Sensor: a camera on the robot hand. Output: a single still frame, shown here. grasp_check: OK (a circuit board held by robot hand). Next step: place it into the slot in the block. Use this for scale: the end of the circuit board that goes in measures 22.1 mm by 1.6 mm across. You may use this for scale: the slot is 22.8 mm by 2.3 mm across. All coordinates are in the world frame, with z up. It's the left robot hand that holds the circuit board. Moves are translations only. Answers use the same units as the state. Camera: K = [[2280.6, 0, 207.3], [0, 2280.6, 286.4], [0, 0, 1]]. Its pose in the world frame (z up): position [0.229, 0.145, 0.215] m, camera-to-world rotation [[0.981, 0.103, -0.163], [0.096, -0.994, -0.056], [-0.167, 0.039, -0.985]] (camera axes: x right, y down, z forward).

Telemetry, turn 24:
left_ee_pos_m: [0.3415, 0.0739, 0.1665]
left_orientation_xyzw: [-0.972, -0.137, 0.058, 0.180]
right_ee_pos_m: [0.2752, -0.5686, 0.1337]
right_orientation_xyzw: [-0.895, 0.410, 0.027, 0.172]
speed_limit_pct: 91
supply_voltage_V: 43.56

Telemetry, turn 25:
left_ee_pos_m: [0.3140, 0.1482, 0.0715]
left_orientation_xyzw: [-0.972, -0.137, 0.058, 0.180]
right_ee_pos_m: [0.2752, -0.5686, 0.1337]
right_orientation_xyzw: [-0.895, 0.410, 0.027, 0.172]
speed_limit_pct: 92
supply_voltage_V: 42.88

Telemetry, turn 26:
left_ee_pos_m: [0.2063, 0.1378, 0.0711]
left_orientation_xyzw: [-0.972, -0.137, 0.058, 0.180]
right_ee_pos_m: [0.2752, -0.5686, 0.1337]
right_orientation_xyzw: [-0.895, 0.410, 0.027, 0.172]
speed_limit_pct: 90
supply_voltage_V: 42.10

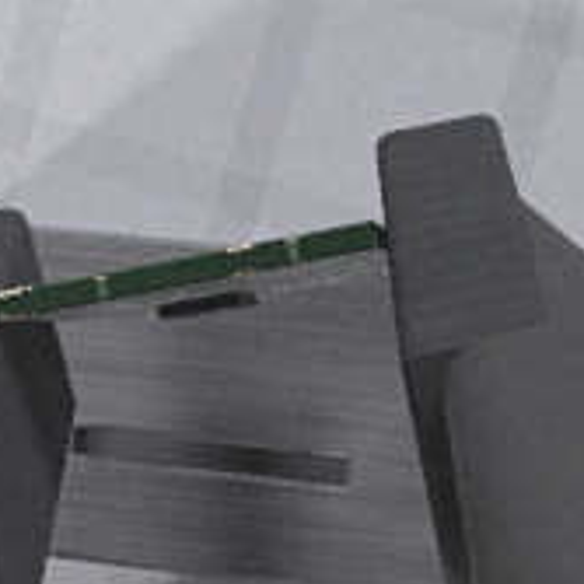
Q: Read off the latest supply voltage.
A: 42.10 V

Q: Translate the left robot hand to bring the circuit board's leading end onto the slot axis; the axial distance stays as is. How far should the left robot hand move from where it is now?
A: [-0.0052, -0.0141, 0.0015]
